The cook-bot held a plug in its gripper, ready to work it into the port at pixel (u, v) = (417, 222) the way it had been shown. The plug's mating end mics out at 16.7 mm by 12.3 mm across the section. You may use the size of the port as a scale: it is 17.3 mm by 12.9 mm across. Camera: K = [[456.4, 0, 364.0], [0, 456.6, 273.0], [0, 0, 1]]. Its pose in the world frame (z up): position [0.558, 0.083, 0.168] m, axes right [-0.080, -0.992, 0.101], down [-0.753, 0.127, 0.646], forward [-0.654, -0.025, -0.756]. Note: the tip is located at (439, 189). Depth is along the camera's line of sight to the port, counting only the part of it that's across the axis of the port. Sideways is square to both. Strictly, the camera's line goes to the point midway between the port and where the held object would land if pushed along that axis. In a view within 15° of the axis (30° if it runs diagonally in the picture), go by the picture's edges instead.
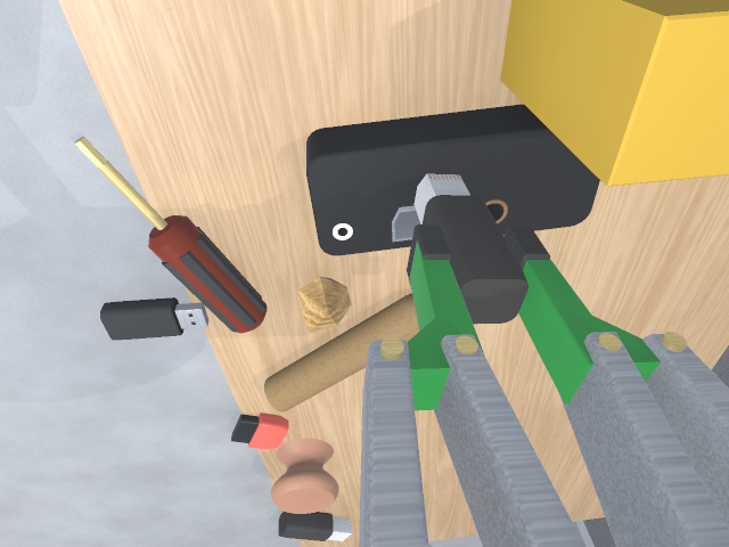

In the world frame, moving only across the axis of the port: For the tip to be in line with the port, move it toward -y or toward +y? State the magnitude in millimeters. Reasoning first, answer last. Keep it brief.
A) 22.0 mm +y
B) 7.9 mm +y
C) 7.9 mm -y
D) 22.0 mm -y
Move to the right ≈ -11.5 mm, along [0.31, -0.95, 0.00]
Move further from the camera ≈ 9.8 mm, along [-0.95, -0.31, 0.00]
y: -11.5 × -0.95 + 9.8 × -0.31 = 7.9 mm
Answer: B
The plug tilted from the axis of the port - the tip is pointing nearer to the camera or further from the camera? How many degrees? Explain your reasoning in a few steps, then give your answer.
Tip at (439, 189)
50 mm back along its center line: (481, 283)
If it were straight, that would be at (481, 283)
The difference has a component of 0.0 px nearer to the camera
At about 2.59 px/mm, that's 0.0 / 2.59 = 0.0 mm
Its tail end leans asin(0.0 / 50) = 0° that way
Answer: 0 deg
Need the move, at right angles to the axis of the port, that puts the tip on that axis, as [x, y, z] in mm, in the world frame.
[-12.9, 7.8, 0.0]
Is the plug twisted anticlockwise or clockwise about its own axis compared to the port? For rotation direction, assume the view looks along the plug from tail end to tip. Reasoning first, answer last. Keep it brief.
Across its tip, its midline runs from (416, 189) to (462, 190)
Matched to the port, that would run from (416, 192) to (463, 186)
So it's rolled about 9° clockwise
Answer: clockwise
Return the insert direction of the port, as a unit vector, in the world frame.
[0.00, 0.00, -1.00]
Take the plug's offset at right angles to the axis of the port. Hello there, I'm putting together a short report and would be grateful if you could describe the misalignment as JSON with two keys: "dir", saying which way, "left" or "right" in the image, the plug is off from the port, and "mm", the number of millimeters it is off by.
{"dir": "right", "mm": 11.5}
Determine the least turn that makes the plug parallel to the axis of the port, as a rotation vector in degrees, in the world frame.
[0, 0, 0]
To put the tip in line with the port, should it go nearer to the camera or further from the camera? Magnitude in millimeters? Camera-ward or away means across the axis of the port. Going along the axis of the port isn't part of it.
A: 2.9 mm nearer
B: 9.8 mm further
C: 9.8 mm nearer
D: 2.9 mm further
B
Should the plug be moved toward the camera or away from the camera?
away from the camera
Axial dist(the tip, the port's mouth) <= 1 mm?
yes
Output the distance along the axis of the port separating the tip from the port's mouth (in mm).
0.1 mm
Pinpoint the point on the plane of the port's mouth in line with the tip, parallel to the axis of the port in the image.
(439, 189)
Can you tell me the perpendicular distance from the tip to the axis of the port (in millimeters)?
15.1 mm
